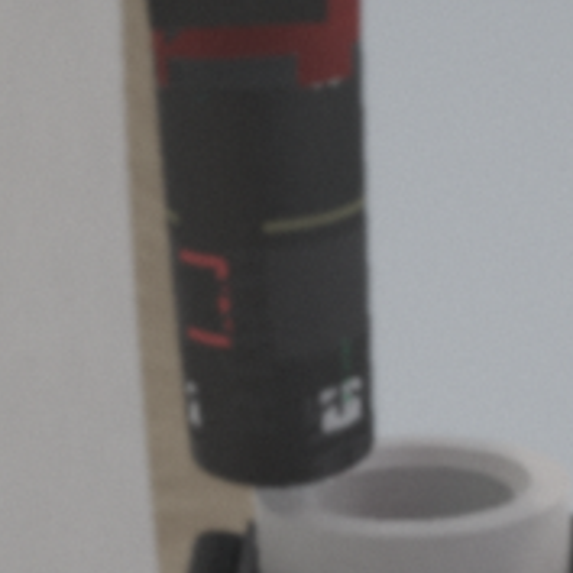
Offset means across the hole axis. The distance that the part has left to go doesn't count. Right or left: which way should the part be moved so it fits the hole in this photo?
right
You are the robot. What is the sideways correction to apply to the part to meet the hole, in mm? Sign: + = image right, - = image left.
+14.5 mm
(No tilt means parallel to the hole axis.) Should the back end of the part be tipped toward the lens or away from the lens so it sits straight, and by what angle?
Away from the lens, 12°
